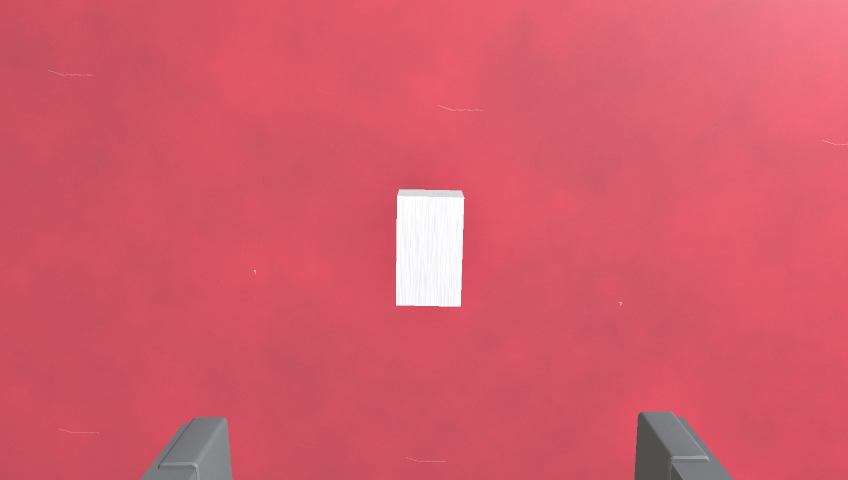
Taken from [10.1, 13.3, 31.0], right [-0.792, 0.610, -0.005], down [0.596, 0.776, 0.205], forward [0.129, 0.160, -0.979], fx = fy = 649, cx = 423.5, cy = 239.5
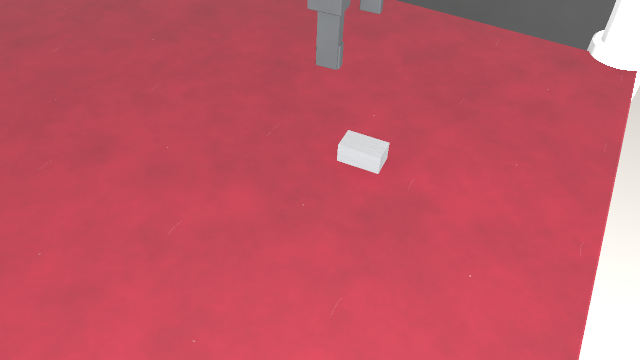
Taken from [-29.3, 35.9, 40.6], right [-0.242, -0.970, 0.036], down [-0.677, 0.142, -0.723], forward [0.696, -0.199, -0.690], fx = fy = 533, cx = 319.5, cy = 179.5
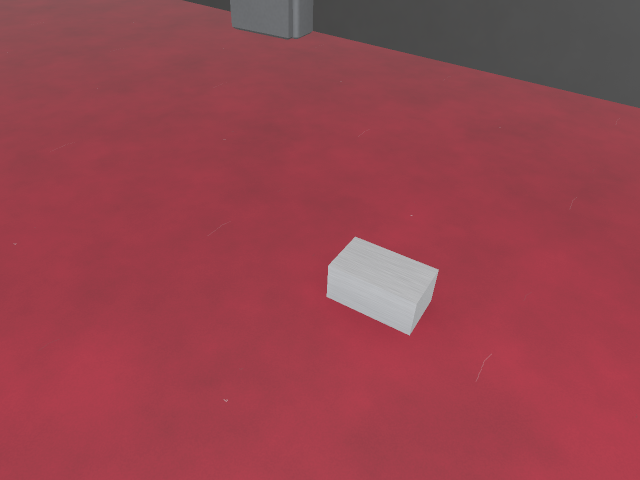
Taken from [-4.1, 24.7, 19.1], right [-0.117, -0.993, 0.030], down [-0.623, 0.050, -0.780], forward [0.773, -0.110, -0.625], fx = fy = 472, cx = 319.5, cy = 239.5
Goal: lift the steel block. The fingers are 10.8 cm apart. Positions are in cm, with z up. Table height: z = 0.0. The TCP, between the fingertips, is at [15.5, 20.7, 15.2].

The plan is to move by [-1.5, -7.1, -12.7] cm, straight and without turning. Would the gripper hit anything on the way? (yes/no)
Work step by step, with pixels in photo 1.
Path of the gripper's tip: [432, 452] to [358, 163]
Height above the table: 15.2 cm to 2.5 cm
Nothing is in the way.
Answer: no

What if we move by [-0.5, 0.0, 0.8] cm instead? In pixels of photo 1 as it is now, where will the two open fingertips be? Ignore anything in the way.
[237, 459] and [662, 454]
